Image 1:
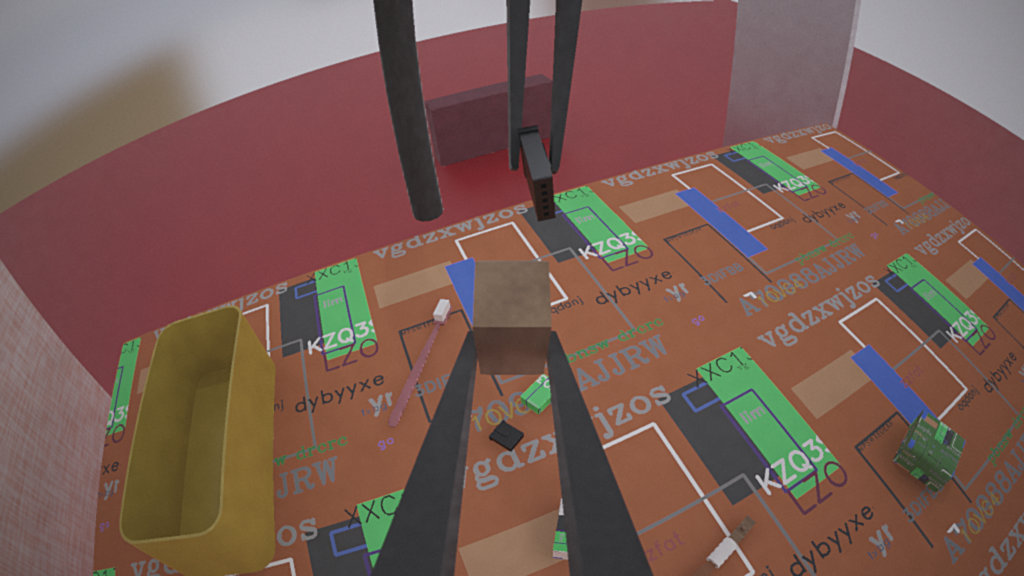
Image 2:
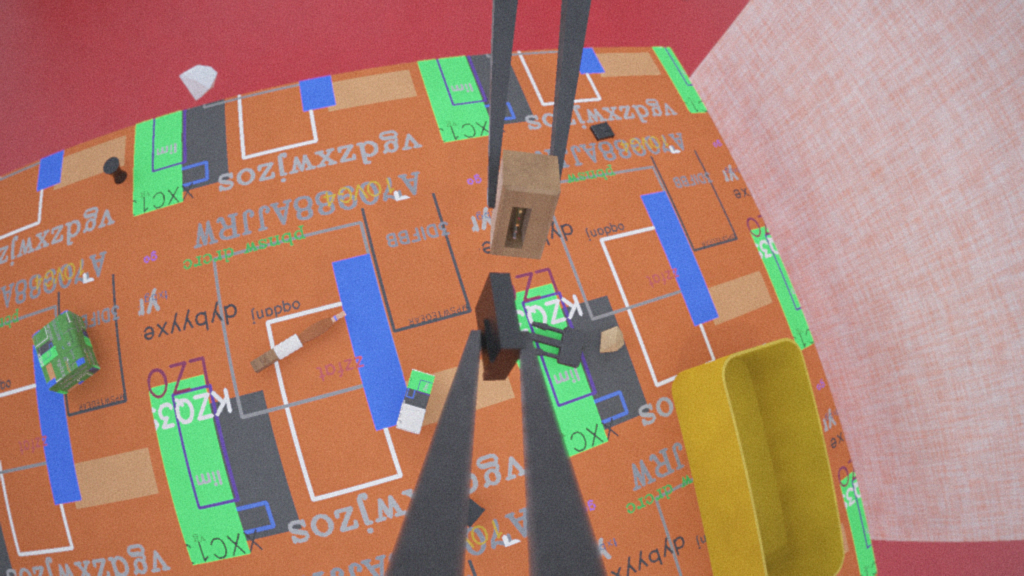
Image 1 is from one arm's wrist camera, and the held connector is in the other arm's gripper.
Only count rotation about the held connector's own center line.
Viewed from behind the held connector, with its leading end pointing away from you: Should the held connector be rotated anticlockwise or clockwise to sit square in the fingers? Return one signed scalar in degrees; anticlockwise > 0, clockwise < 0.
+14

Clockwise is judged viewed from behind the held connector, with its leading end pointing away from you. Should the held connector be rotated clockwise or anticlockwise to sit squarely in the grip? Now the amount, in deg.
14 deg anticlockwise

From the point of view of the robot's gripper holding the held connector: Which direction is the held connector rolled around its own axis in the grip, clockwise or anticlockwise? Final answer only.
Clockwise

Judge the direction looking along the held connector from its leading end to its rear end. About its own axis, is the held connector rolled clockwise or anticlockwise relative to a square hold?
Anticlockwise
